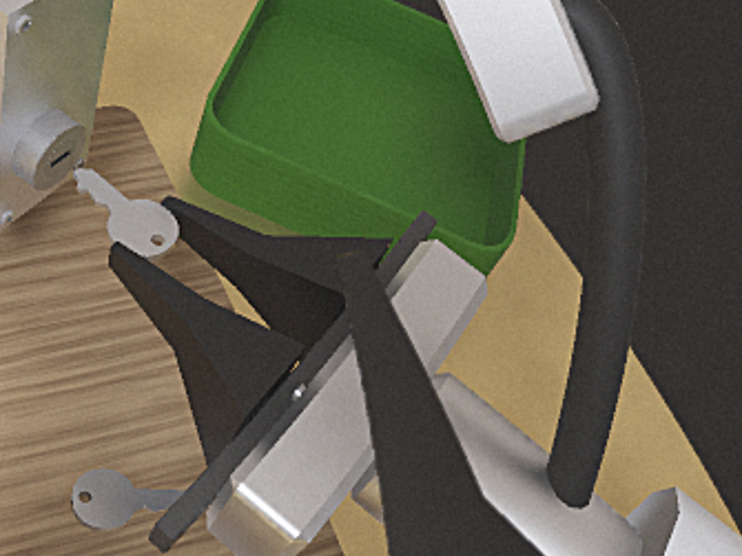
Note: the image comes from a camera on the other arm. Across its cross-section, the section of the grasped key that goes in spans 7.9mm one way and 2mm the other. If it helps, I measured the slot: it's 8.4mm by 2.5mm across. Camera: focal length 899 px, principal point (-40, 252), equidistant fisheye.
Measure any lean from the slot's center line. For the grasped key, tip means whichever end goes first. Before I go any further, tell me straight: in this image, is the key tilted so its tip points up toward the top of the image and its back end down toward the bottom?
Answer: Yes

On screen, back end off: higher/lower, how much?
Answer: Lower, 3.7°

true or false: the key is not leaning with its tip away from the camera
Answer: false

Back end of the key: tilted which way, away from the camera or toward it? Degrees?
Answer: Toward the camera, 4.3°
